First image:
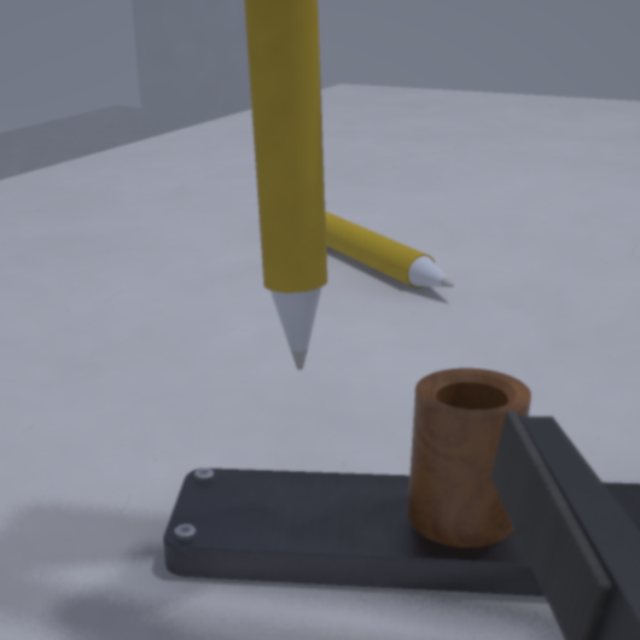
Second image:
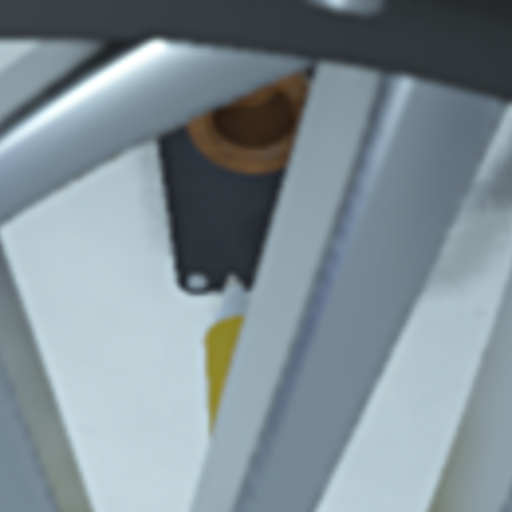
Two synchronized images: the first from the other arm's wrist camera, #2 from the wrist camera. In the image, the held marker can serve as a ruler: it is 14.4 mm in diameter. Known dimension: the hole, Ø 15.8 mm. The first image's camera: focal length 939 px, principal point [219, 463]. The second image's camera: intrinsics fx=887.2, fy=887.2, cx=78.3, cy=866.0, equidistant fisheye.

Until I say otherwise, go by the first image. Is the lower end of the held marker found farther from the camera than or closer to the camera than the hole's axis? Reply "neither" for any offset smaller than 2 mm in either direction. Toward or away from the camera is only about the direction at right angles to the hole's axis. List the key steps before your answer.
The first image: leading end at [300, 369], hole at [472, 391]
The second image: leading end at [232, 278], hole at [255, 120]
Let g be the gap along the axis, d the offset away from the first image's camera, and s the offset to the right in the first image
s ≈ -39.0 mm
In the first image it looks 2.3 mm out along the axis: 0.9 g + 0.43 d + 0.04 s = 2.3
In the second image it looks -13.3 mm across the axis (right is positive): -0.98 d + 0.19 s = -13.3
Solving: g = 1.4 mm, d = 6.0 mm
Final answer: Farther
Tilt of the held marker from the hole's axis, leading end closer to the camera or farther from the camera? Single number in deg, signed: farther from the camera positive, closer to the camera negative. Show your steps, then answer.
If it were straight, the held marker would be seen about 66° from end-on
It's seen about 67° from end-on
Its tail end leans 67 - 66 = 1° farther from the camera, so its leading end points closer to the camera
Final answer: -1
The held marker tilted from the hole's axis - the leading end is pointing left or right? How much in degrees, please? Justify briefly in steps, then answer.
Leading end at [300, 369]
50 mm back along its center line: [288, 147]
If it were straight, that would be at [298, 148]
The difference has a component of 10.6 px left
At about 4.79 px/mm, that's 10.6 / 4.79 = 2.2 mm
Its tail end leans asin(2.2 / 50) = 3° that way, so its leading end points right
Final answer: Right, 3°
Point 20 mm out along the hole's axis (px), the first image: [480, 305]
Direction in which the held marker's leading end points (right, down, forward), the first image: [0.09, 0.88, 0.47]
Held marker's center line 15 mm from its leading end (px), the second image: [237, 322]
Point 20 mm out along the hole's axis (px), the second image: [268, 167]
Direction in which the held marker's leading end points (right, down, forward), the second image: [0.04, -0.97, 0.23]
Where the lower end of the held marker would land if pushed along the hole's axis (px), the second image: [232, 274]
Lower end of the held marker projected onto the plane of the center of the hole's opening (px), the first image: [300, 375]
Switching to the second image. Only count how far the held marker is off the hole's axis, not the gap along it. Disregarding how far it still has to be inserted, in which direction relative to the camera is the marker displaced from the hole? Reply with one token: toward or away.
away
